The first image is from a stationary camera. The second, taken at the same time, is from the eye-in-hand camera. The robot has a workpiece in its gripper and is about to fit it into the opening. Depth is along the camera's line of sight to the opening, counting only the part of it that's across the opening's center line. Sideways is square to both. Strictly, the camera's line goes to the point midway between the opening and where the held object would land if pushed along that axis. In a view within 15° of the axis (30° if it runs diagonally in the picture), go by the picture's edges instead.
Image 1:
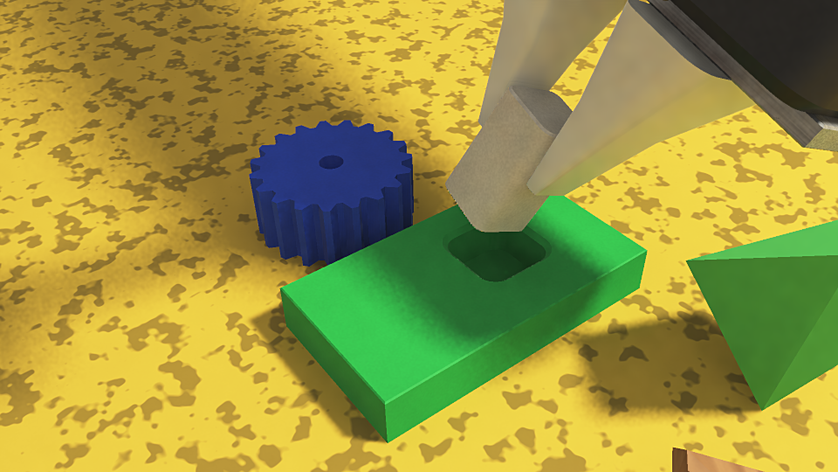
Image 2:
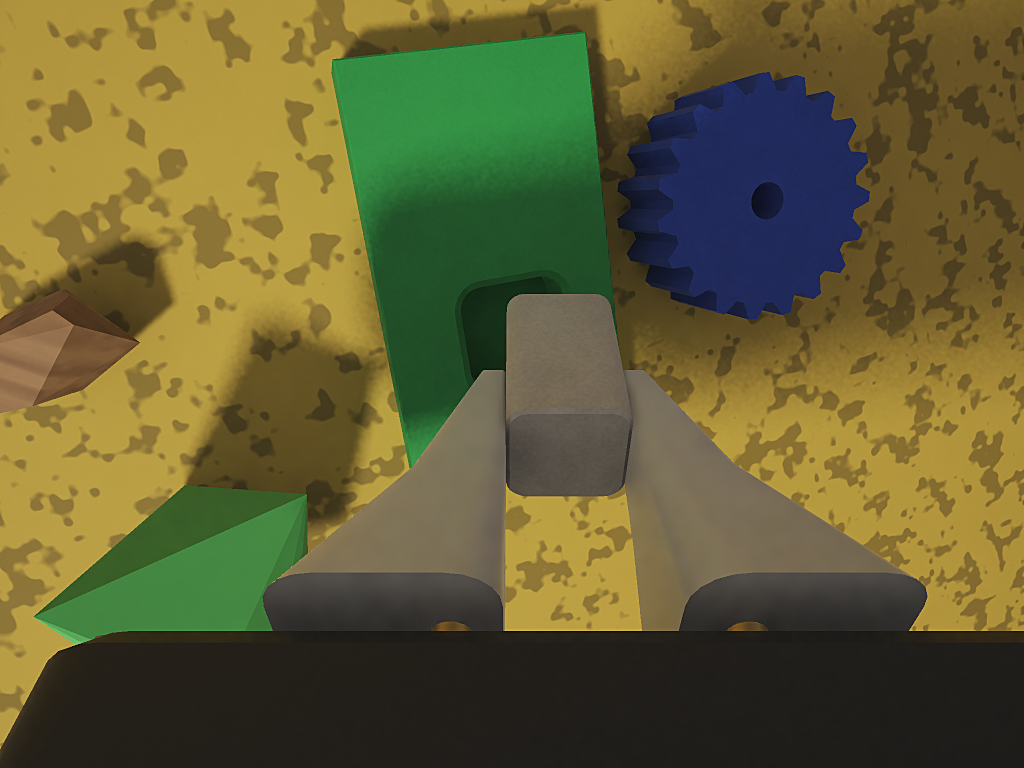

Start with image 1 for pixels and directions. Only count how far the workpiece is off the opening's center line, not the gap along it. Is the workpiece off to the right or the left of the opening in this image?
The left

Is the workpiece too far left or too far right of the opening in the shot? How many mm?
Left, 4.7 mm

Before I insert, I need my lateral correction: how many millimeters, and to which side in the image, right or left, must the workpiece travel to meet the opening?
4.7 mm, right

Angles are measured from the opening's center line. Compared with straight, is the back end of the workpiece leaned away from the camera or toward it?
Away from the camera

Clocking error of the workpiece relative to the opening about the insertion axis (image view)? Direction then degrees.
CW 5.2 deg

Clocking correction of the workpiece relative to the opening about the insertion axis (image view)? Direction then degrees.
CCW 5.2 deg

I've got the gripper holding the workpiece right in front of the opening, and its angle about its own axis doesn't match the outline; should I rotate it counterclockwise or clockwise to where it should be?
Rotate it 5.2° counterclockwise.

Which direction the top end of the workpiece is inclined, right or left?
It is inclined to the right.

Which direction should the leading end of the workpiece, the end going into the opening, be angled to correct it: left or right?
right

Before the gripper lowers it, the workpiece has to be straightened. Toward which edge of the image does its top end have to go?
Left

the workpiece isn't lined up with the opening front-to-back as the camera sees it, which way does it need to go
forward, toward the camera
